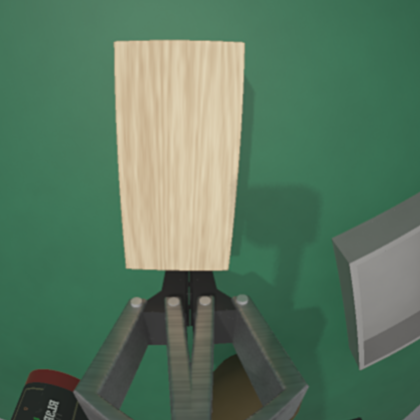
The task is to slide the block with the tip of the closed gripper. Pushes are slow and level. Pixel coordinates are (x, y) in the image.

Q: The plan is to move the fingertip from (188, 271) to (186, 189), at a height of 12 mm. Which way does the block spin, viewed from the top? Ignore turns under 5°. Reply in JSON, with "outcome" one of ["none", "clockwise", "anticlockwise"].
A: {"outcome": "none"}
